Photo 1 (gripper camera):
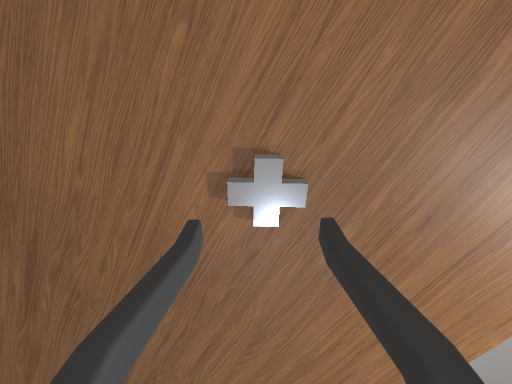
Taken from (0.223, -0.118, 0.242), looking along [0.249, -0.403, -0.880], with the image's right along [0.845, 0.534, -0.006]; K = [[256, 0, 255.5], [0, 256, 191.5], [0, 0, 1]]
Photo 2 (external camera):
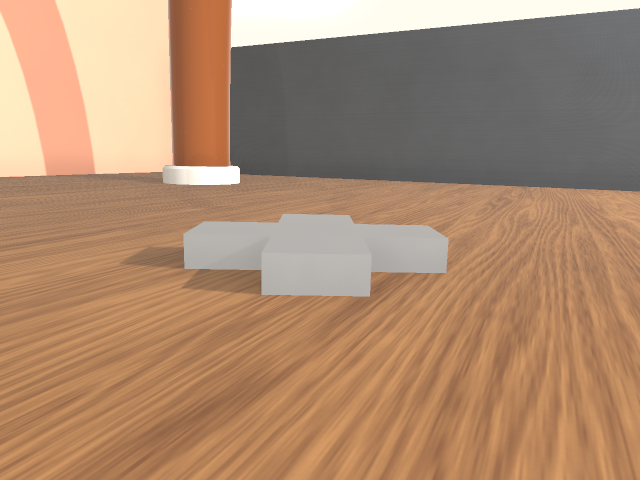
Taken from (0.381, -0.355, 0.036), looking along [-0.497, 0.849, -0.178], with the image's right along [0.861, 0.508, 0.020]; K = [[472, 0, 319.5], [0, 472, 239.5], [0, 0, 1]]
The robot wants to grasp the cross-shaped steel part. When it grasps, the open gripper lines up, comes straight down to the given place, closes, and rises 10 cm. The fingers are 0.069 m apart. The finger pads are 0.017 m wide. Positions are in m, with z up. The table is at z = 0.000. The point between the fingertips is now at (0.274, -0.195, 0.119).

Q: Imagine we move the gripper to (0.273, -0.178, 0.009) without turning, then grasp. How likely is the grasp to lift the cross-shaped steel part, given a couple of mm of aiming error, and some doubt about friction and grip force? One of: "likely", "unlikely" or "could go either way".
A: unlikely

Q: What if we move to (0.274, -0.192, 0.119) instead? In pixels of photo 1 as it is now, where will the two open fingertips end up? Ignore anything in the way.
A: (204, 228) and (322, 226)

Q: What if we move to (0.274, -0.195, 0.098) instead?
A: (208, 211) and (312, 210)
